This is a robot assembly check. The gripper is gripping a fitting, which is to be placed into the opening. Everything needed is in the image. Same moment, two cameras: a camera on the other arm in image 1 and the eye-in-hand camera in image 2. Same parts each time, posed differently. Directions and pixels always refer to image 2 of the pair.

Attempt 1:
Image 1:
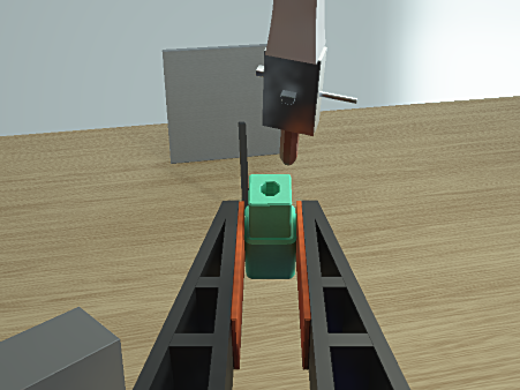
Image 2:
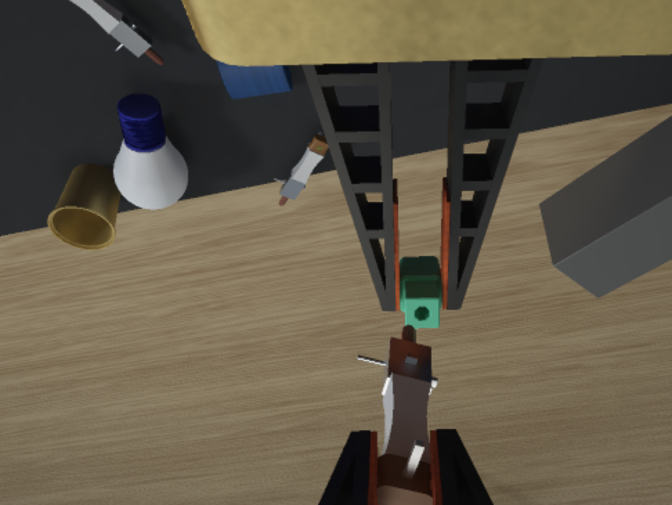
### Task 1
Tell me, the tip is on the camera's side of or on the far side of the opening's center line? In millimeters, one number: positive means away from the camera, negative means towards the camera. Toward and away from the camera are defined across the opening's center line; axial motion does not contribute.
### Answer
-0.6
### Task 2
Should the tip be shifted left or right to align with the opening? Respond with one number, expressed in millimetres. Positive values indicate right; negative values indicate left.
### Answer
4.4
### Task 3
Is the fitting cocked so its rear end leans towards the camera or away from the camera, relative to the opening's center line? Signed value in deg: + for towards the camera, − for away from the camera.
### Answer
-1.6
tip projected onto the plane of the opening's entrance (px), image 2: (408,312)

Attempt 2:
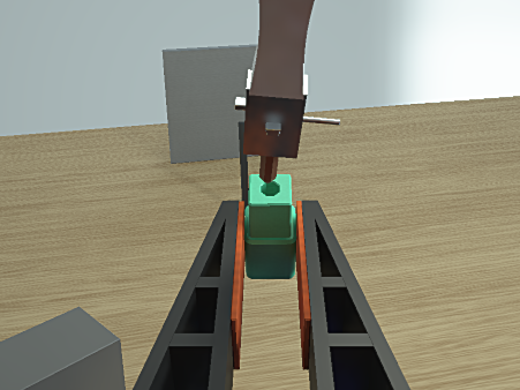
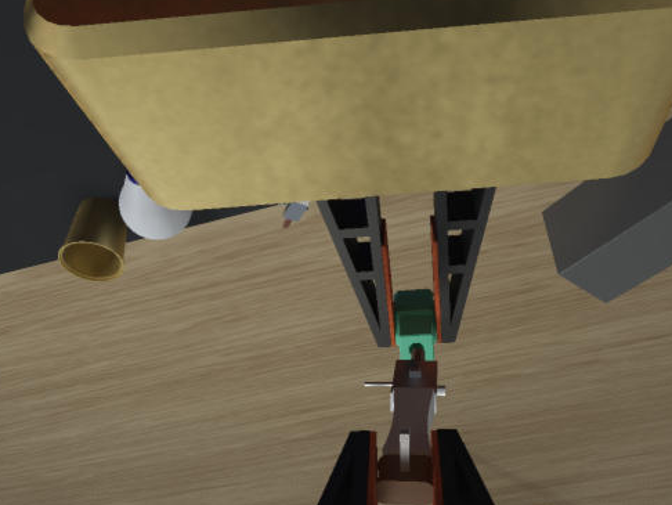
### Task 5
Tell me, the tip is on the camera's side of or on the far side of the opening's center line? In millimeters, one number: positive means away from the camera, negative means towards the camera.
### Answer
-3.8
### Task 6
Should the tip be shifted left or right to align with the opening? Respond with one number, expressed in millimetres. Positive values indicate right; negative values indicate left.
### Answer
-0.6
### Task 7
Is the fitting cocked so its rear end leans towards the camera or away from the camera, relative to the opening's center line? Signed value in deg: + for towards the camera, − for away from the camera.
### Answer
6.5
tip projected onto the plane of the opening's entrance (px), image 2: (418,339)

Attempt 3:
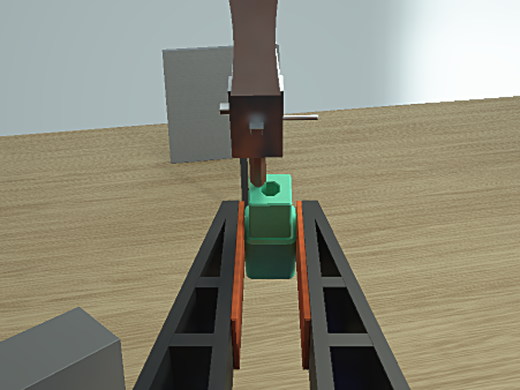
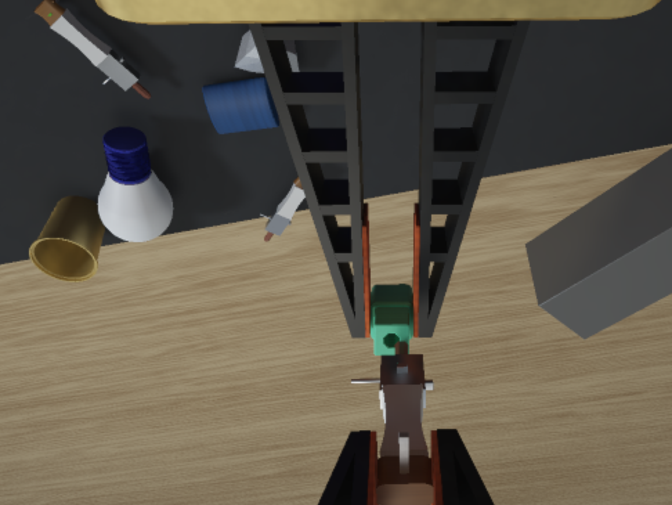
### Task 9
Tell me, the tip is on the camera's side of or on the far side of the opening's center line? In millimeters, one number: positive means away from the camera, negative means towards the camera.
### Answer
1.0
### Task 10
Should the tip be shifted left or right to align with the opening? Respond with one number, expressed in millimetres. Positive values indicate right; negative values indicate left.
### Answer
-3.0
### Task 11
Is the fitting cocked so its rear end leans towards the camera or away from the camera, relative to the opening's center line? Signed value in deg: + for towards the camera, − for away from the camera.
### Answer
0.0
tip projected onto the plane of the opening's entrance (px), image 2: (401,343)

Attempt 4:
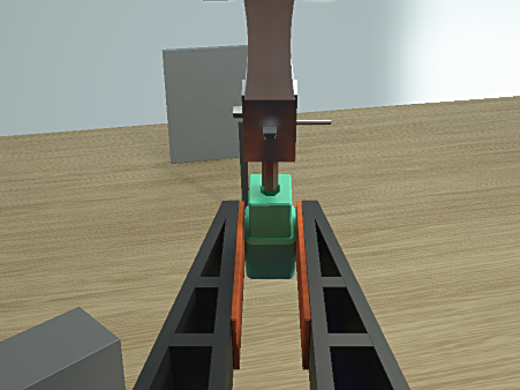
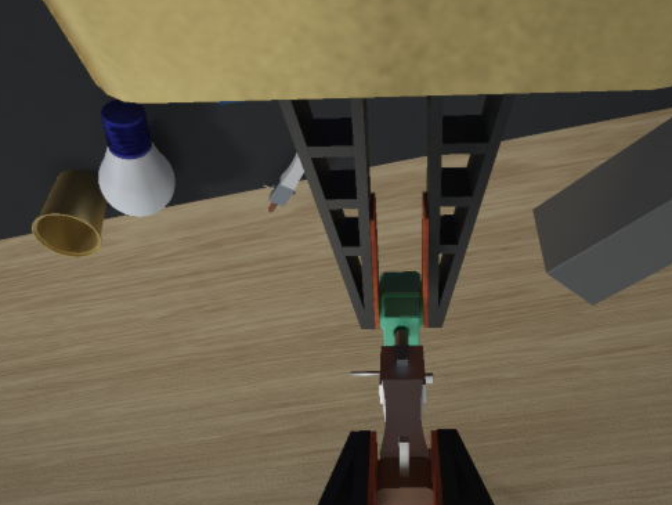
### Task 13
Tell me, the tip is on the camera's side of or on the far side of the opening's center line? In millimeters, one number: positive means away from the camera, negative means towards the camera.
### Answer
0.0
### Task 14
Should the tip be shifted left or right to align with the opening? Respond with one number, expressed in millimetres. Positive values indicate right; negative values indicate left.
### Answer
0.0
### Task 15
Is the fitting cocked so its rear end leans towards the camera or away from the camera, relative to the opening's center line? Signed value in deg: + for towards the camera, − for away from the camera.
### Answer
0.0
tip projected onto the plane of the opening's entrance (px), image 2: (401,332)

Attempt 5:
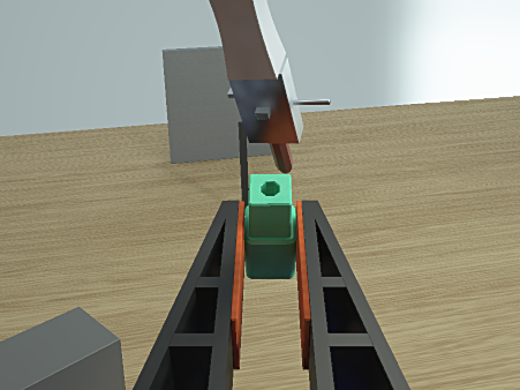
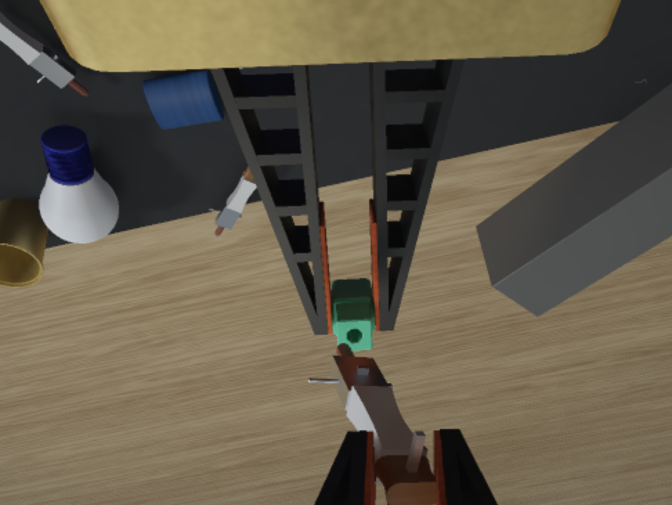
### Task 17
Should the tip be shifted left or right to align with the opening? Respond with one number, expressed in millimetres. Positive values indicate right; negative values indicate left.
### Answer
4.0
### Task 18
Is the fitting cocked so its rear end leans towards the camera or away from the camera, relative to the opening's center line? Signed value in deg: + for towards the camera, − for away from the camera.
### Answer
0.9
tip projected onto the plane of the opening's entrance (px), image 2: (341,336)

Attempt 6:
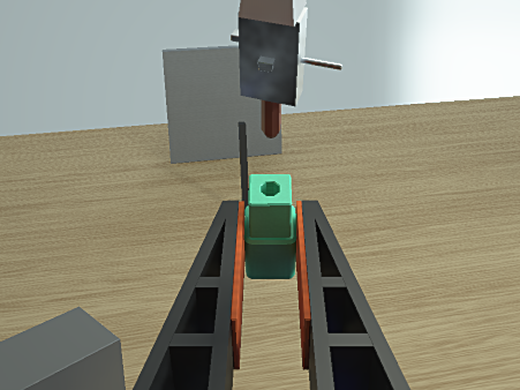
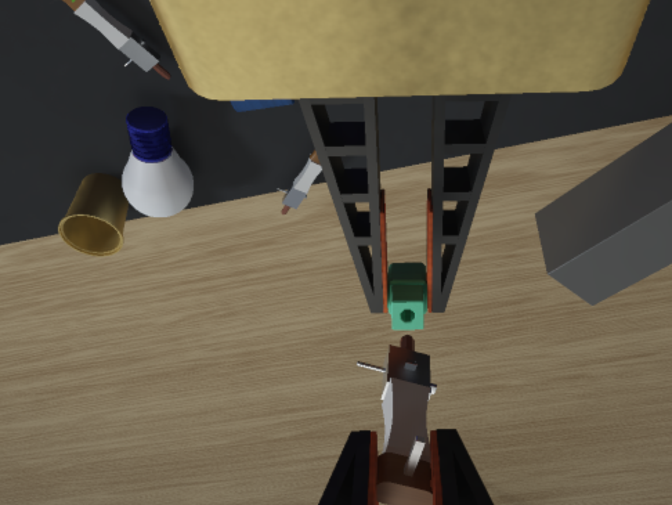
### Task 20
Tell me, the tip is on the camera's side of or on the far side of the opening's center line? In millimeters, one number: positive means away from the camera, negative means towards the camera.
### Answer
-3.7
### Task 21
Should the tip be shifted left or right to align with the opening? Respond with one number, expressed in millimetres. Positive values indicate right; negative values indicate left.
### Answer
0.3
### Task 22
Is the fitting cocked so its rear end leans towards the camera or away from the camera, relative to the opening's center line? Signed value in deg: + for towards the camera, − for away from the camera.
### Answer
1.0
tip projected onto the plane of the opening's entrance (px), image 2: (406,306)
